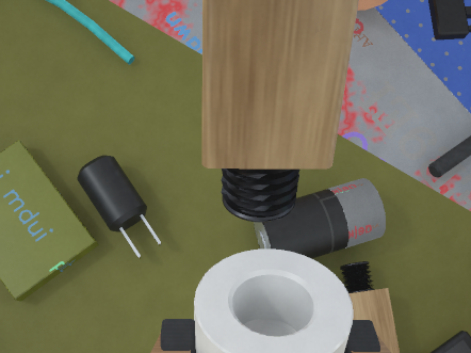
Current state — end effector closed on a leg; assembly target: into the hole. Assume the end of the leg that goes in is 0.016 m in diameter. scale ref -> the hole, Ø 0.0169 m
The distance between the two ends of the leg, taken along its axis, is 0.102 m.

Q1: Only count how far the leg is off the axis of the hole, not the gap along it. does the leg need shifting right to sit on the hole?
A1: yes
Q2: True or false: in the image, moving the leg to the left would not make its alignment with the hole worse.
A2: False
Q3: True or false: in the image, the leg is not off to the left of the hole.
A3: False
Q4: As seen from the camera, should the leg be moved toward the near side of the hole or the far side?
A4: near
